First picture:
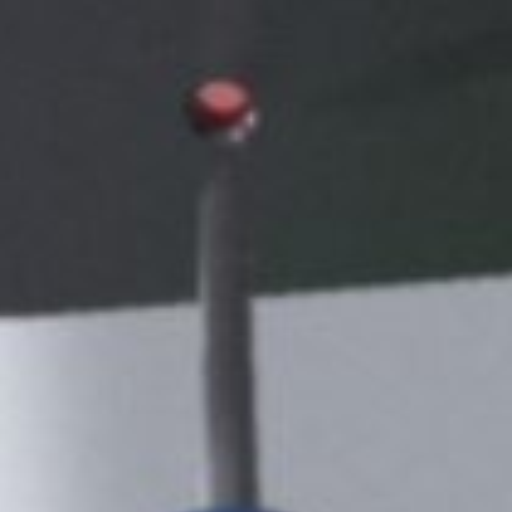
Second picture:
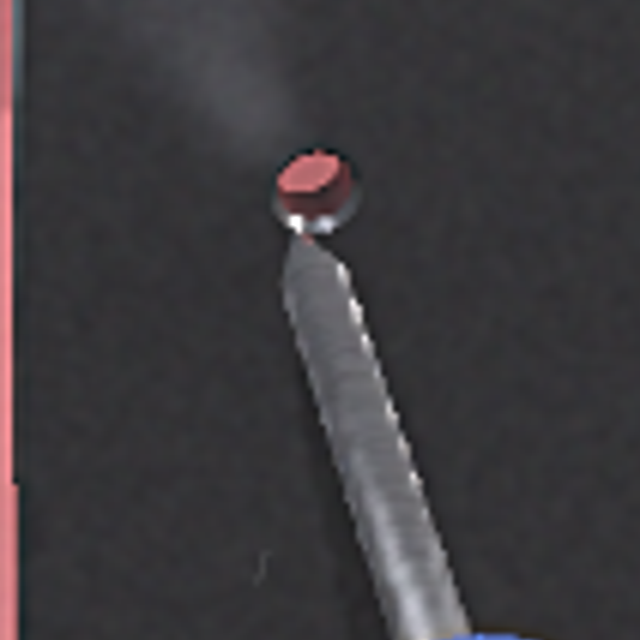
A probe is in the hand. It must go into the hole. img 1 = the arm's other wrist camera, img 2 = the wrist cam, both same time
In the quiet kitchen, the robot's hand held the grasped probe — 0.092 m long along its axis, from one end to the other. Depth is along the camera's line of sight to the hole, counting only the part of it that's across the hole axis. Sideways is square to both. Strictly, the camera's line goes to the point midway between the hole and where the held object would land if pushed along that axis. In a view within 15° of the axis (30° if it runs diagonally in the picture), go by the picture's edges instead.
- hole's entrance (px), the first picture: (220, 111)
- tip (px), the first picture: (222, 169)
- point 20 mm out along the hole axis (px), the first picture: (199, 309)
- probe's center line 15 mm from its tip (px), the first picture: (226, 323)
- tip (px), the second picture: (297, 233)
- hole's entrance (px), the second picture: (316, 191)
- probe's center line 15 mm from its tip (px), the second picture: (361, 425)
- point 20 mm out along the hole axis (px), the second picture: (416, 414)
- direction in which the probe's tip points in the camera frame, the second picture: [-0.04, -0.51, 0.86]
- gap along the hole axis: 3.8 mm
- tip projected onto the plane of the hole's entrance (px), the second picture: (281, 195)
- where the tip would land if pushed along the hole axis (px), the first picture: (226, 135)
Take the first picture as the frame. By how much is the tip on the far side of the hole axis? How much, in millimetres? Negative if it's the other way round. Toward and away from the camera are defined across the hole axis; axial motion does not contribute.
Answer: 1.5
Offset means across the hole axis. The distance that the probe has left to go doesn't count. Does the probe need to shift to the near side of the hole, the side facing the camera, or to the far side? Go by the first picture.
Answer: near
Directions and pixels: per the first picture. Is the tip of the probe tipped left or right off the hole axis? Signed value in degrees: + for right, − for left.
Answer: -4
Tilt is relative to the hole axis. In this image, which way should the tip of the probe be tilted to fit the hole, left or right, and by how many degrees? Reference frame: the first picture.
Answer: Right, 4 degrees
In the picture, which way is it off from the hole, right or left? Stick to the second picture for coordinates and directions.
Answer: left
